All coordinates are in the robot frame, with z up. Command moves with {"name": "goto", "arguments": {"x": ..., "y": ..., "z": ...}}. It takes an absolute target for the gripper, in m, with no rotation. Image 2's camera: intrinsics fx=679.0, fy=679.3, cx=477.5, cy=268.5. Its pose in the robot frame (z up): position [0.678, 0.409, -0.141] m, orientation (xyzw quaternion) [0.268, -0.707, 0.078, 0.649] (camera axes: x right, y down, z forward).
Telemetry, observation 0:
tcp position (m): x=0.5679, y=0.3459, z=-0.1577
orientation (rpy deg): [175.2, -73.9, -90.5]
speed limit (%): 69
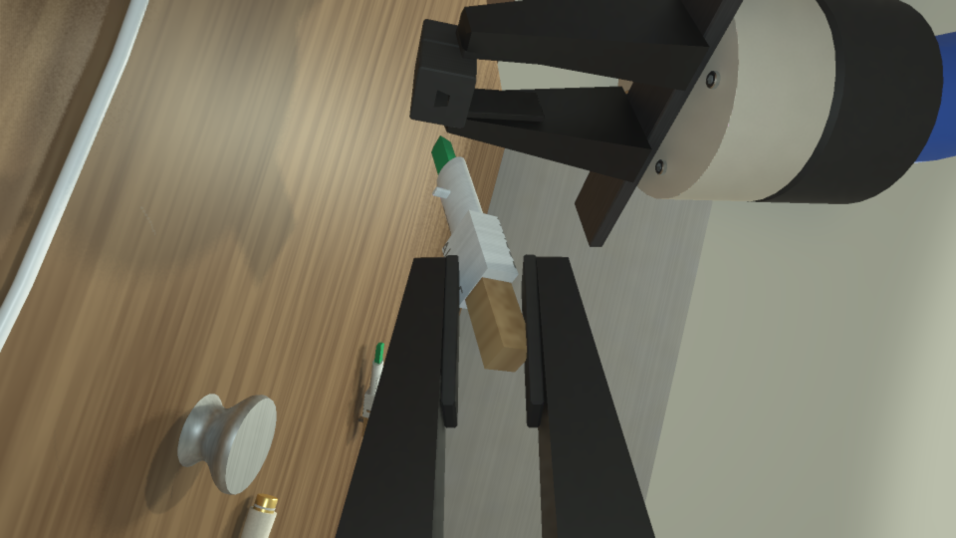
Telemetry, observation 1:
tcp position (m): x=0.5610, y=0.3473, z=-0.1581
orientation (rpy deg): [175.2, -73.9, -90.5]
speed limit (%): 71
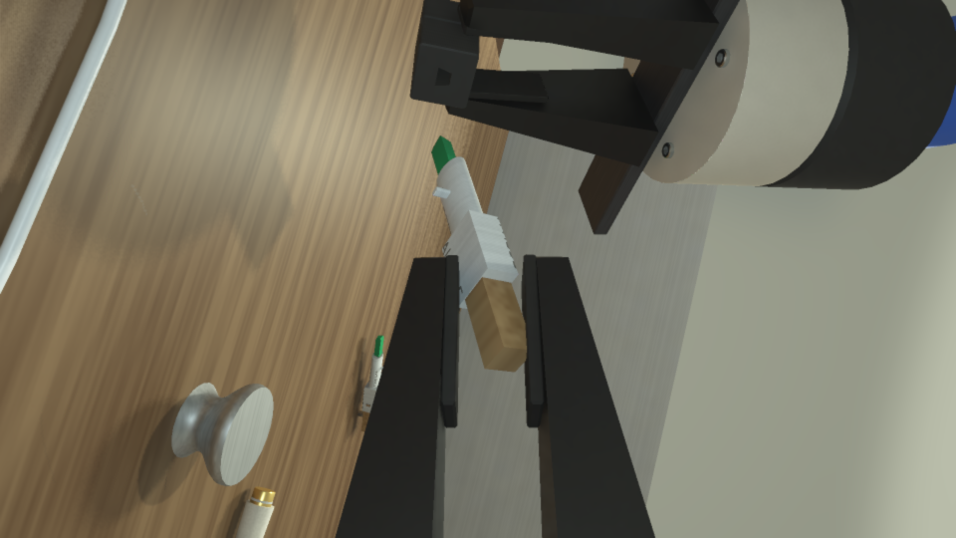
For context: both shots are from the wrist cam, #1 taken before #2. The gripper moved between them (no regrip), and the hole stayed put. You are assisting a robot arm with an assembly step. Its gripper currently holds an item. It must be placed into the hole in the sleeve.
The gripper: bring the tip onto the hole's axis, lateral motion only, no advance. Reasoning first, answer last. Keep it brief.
Now at x=0.5610, y=0.3473, z=-0.1581
Move by x=-0.0033, y=0.0007, z=-0.0005
x: 0.5610 - 0.0033 = 0.5577
y: 0.3473 + 0.0007 = 0.3480
z: -0.1581 - 0.0005 = -0.1586
Answer: {"name": "goto", "arguments": {"x": 0.5577, "y": 0.3480, "z": -0.1586}}
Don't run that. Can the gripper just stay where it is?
{"name": "goto", "arguments": {"x": 0.5610, "y": 0.3473, "z": -0.1581}}
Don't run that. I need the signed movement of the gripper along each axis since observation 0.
x=-0.0069, y=0.0014, z=-0.0004
